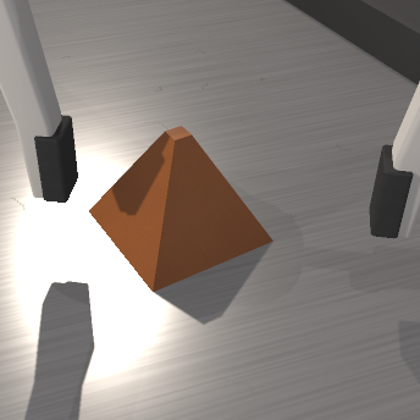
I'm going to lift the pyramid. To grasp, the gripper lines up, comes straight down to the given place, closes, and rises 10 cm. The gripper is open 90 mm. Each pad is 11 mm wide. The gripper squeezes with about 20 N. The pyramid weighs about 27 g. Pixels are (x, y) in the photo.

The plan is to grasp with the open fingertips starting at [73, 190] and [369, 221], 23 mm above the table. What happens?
It slips out of the fingers as they lift.
